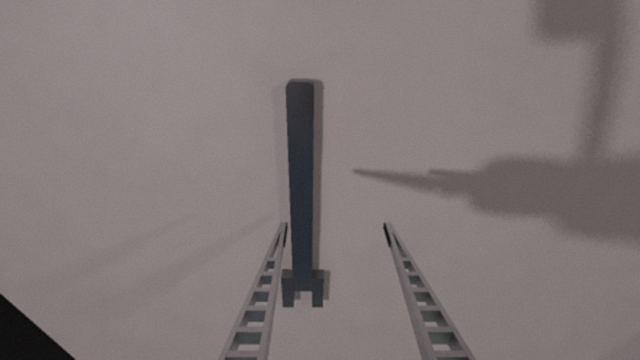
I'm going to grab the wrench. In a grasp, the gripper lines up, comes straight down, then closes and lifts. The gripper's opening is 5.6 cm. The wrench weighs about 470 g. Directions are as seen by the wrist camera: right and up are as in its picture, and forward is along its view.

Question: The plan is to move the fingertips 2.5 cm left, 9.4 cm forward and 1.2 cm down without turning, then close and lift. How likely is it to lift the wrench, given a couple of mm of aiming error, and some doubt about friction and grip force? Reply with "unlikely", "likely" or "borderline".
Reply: likely

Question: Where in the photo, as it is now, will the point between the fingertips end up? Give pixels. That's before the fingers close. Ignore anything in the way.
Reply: (302, 222)

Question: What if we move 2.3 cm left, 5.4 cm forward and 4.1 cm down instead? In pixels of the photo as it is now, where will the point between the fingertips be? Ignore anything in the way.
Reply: (302, 267)

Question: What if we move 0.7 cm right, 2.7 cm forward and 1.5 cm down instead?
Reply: (344, 240)

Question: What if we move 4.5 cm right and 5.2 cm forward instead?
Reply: (391, 214)

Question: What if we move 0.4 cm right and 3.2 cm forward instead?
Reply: (338, 217)

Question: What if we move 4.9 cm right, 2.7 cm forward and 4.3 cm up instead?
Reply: (405, 154)

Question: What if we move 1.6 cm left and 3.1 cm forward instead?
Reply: (309, 218)

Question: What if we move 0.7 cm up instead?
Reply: (335, 213)

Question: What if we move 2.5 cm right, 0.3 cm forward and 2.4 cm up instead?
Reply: (377, 183)
